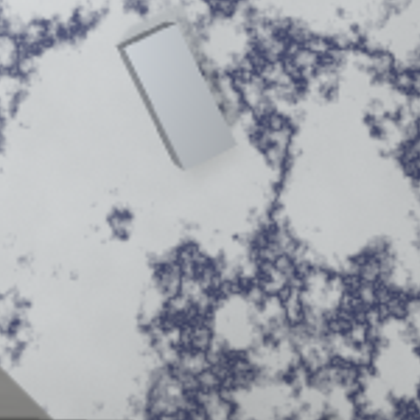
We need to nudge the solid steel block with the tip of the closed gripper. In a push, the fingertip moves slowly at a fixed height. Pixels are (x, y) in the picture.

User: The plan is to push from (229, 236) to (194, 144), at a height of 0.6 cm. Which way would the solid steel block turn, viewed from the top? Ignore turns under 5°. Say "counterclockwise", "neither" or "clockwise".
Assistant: neither
